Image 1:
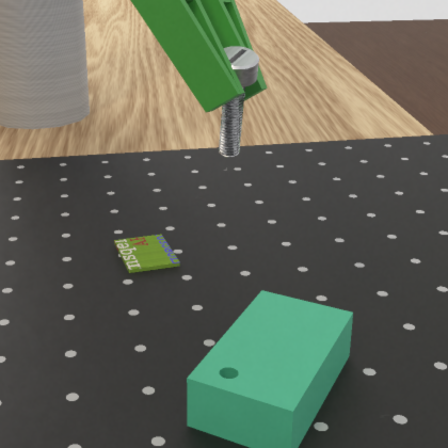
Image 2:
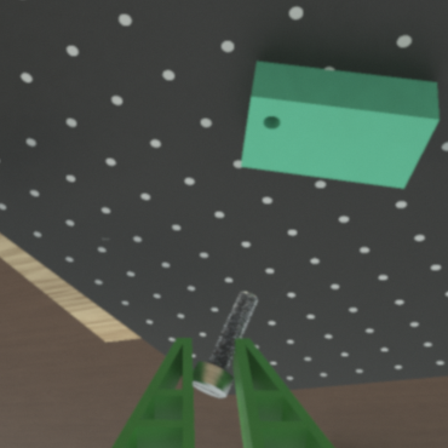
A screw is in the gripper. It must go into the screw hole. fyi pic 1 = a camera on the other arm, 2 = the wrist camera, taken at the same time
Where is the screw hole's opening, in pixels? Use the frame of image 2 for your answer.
[271, 122]
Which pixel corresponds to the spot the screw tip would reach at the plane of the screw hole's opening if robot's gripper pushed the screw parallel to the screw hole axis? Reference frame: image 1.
[224, 371]
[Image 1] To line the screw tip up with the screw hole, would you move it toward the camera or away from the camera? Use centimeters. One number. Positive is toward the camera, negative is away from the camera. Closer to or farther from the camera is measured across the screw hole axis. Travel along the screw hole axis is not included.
+0.1
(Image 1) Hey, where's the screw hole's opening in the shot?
[228, 373]
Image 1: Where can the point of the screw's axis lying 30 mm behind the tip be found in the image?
[236, 59]
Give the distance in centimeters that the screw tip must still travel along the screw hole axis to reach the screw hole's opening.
7.5 cm
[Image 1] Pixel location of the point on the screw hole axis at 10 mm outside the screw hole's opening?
[229, 346]
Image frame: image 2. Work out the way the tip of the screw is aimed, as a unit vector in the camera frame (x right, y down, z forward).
[0.42, -0.86, 0.29]
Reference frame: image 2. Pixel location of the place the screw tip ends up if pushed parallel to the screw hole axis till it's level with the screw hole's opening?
[272, 119]
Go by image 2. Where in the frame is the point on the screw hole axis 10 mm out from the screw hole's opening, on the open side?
[269, 142]
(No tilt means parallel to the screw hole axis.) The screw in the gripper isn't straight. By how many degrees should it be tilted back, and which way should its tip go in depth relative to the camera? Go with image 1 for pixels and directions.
18°, tip toward the camera
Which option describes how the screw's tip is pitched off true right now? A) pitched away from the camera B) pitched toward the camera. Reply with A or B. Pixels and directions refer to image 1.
A
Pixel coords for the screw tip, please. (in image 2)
[249, 296]
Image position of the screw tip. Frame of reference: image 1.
[228, 151]
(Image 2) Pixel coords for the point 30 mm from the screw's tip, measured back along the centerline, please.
[208, 386]
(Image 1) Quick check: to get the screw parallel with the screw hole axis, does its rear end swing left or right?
left
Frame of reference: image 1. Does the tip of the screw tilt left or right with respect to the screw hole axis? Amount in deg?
left, 3°
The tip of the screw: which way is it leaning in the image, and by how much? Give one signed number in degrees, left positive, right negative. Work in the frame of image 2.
-16°
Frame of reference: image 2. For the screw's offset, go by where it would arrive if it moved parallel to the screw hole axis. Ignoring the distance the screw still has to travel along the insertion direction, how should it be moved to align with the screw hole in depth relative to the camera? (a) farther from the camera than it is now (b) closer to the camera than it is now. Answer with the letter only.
a
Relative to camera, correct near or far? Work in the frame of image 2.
Far
